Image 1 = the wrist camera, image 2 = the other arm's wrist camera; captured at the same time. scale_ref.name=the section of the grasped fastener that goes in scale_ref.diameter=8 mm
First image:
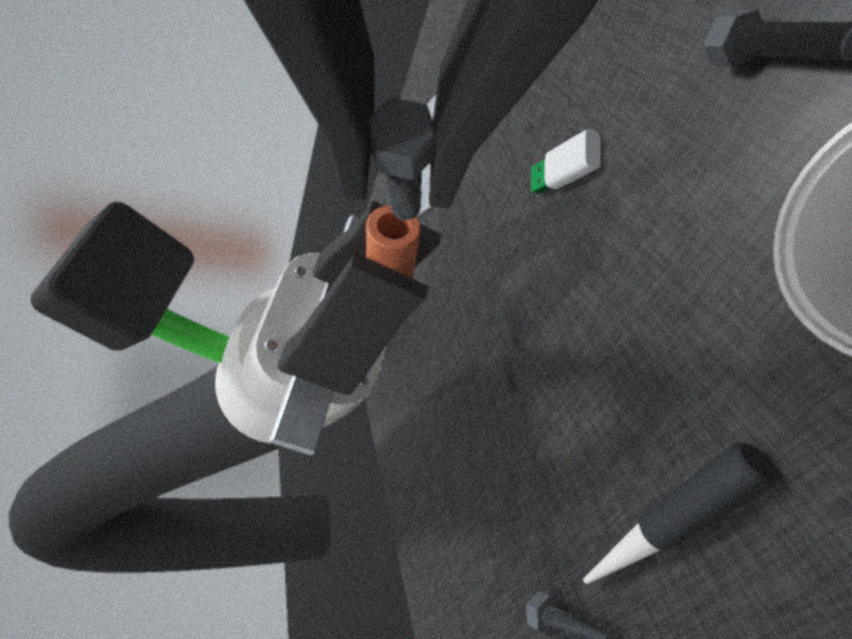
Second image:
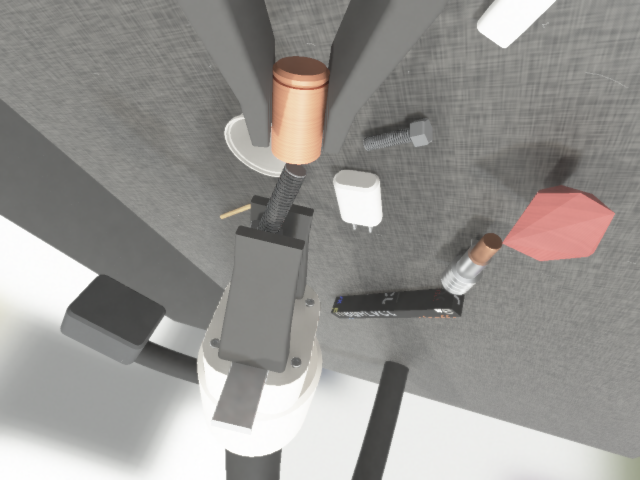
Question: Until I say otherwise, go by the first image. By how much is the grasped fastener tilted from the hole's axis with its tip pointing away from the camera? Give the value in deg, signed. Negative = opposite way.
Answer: +17.6
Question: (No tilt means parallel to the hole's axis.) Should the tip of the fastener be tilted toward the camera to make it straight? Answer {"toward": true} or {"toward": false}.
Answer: {"toward": true}
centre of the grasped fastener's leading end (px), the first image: [406, 206]
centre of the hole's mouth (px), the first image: [393, 225]
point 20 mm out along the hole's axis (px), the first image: [397, 173]
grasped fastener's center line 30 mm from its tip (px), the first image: [402, 148]
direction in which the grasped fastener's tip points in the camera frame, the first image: [-0.01, 0.17, 0.98]
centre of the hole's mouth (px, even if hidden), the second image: [296, 151]
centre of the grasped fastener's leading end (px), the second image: [296, 168]
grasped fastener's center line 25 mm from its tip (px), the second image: [271, 222]
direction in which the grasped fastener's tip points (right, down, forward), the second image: [0.40, -0.66, -0.63]
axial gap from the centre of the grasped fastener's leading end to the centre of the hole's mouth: 8 mm
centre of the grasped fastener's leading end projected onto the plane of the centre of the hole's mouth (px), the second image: [297, 146]
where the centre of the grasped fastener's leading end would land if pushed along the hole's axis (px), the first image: [404, 226]
